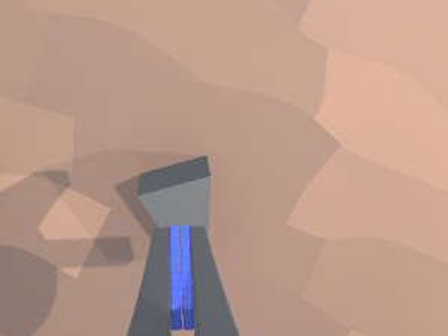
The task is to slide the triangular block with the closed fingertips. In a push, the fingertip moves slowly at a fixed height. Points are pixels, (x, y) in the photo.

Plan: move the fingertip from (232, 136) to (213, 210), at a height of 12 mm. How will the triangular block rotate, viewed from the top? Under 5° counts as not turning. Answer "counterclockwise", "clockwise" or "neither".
neither
